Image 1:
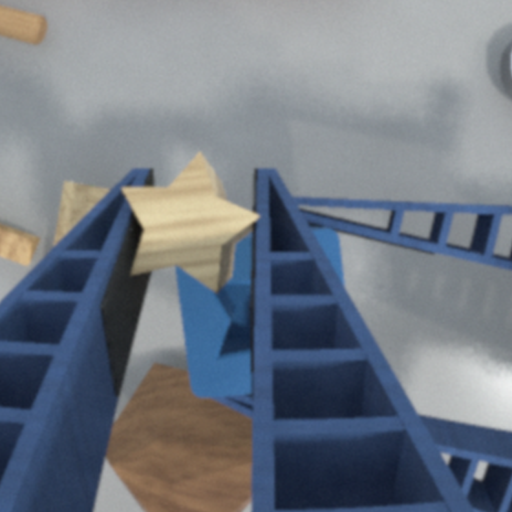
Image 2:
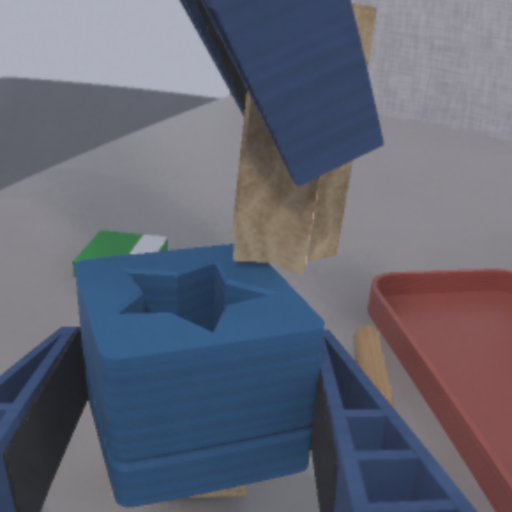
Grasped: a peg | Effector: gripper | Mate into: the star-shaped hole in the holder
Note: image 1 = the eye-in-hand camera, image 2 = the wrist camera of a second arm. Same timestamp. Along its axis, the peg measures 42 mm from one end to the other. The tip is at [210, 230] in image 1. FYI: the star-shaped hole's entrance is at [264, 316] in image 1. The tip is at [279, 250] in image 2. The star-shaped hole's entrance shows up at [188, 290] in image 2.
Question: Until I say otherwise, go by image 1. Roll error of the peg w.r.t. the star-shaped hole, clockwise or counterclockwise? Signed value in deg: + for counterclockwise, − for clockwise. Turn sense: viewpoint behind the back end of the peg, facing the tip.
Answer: 0
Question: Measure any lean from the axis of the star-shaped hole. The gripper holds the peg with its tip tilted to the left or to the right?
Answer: The tip is tilted to the left.
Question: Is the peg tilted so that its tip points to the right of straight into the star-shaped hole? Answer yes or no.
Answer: no
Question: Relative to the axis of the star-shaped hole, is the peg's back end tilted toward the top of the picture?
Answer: yes
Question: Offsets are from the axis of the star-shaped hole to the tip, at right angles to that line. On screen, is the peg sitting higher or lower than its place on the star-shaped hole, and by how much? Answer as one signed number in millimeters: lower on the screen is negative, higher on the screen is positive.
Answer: +17.0 mm
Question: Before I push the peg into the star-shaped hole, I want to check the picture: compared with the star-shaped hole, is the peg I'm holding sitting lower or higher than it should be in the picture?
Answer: higher
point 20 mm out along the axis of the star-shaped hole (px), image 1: [260, 337]
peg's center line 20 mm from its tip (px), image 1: [200, 228]
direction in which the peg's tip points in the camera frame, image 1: [0.01, 0.14, 0.99]
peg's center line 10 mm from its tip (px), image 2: [287, 194]
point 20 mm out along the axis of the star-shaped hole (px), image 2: [189, 160]
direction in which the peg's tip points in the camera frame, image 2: [-0.11, 0.88, 0.46]
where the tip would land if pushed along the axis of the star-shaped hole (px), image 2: [278, 257]
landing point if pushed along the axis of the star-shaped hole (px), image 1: [211, 229]
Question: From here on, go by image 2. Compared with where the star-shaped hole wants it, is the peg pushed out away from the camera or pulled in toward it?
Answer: Pushed out
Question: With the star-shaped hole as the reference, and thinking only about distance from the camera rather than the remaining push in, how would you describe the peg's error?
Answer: Further from the camera than the target
